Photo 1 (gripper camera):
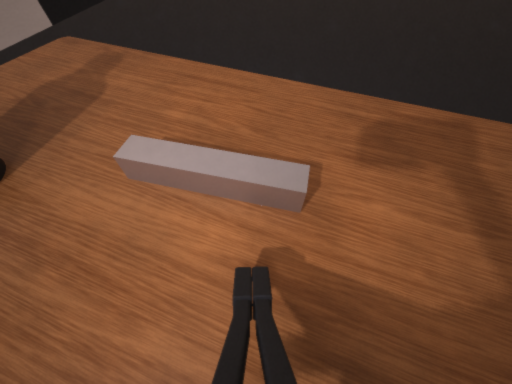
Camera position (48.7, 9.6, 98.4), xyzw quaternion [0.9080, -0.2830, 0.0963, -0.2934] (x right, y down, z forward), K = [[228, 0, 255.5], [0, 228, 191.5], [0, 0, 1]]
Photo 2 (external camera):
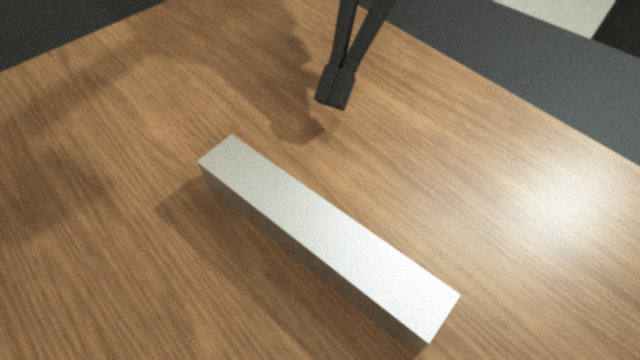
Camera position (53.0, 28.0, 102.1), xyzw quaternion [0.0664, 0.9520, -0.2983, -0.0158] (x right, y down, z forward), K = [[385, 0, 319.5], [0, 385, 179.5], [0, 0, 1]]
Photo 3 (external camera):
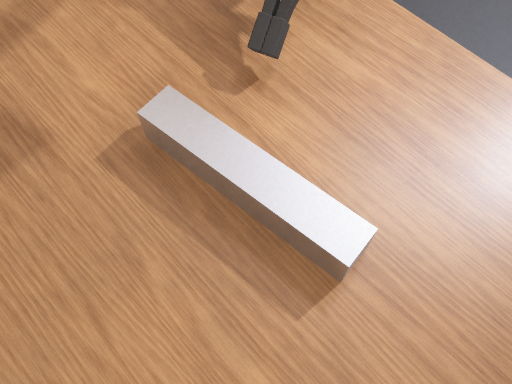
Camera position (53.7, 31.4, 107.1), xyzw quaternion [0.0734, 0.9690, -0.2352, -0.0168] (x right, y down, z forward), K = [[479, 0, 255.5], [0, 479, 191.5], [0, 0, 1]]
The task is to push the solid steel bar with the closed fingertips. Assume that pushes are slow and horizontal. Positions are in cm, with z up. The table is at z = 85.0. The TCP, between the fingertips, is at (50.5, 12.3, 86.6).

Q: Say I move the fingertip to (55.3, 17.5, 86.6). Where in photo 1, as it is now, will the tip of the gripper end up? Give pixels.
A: (268, 172)

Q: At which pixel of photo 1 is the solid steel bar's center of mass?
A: (212, 172)

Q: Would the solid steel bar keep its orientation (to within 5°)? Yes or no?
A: No

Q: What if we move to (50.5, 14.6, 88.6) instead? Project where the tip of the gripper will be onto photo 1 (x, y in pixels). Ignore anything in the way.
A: (224, 225)

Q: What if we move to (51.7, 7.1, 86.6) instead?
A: (349, 368)

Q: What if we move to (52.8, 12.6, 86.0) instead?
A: (283, 251)
